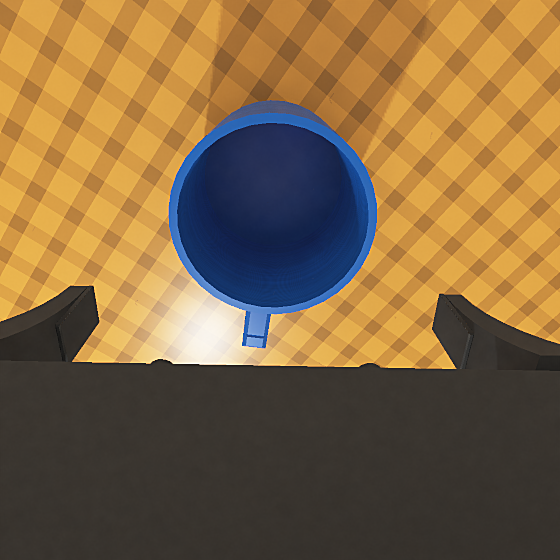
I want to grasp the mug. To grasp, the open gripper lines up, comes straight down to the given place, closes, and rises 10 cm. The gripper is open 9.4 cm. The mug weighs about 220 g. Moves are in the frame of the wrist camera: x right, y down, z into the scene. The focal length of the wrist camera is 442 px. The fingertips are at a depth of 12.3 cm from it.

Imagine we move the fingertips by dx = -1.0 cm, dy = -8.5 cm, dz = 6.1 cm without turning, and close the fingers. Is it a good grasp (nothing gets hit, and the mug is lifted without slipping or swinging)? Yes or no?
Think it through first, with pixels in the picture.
Open fingertips: (134, 90) and (359, 98)
Their height above the table: 5.5 cm
Way in: clear.
The fingers overlap it by 2.8 cm from their tips.
They only catch its edge, so the first finger pushes it aside.
Answer: No
